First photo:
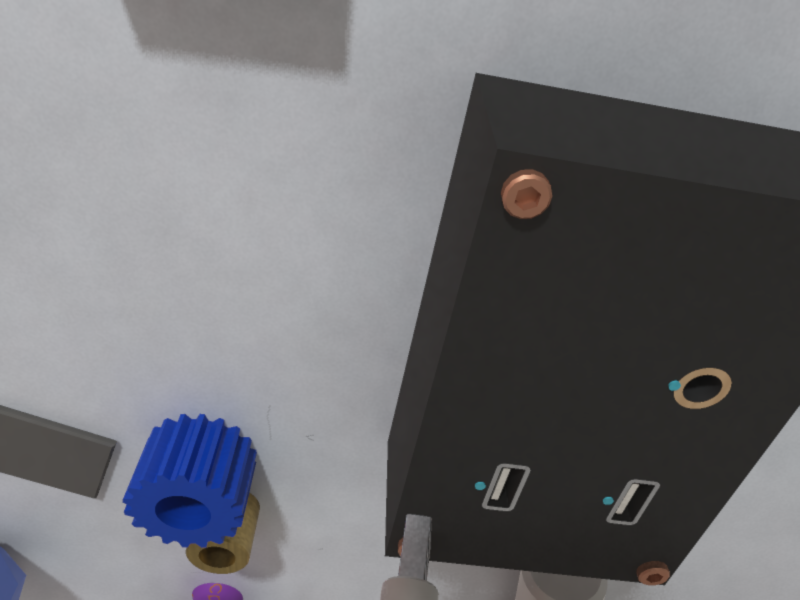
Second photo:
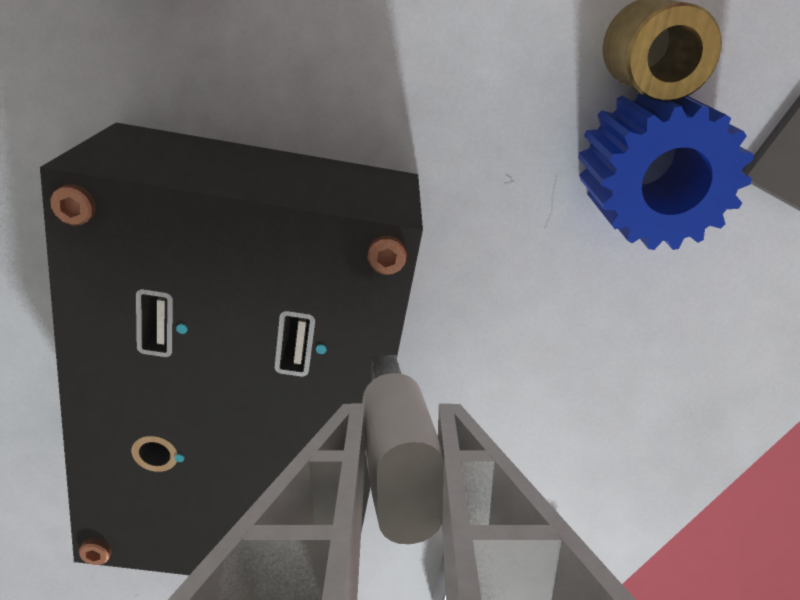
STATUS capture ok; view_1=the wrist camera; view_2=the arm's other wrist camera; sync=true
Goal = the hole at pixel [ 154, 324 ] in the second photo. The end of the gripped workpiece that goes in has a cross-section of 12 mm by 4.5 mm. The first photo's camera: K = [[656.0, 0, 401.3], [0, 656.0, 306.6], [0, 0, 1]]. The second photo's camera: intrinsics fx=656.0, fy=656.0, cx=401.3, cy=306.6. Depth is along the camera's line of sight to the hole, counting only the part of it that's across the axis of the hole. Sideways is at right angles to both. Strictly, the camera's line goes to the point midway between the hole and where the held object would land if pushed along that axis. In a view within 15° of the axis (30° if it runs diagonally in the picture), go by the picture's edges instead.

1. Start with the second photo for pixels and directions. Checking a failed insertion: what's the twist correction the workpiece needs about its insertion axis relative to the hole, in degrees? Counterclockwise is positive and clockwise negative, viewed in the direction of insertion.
-10°
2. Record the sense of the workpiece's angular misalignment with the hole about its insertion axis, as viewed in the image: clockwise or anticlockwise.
anticlockwise
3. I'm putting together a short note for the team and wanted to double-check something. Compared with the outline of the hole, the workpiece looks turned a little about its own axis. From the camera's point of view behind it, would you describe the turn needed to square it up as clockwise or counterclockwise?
Clockwise
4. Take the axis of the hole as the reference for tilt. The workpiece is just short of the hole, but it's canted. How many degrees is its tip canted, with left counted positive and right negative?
+4°
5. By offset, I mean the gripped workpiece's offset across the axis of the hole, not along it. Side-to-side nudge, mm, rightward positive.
-43 mm
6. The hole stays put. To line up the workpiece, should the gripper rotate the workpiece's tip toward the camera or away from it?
Rotate the tip 10° toward the camera.
